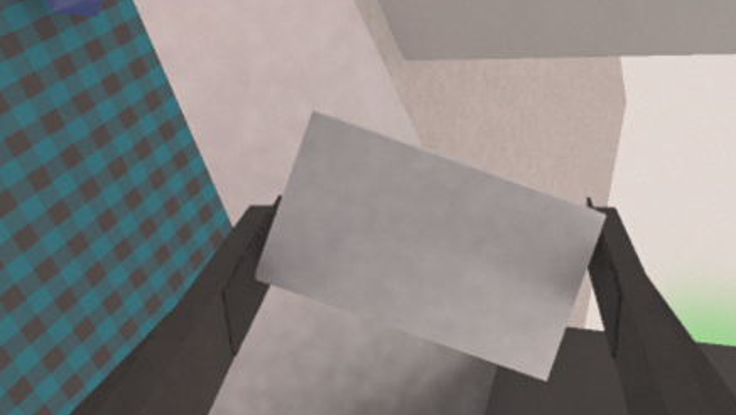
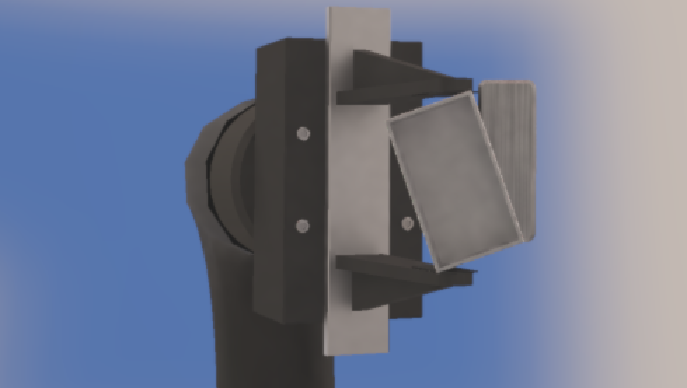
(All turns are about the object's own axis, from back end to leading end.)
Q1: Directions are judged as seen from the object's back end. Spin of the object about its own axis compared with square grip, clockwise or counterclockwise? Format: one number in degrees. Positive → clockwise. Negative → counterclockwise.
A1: +19
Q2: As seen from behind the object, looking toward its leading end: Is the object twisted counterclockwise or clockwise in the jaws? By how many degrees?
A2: clockwise, 19 degrees
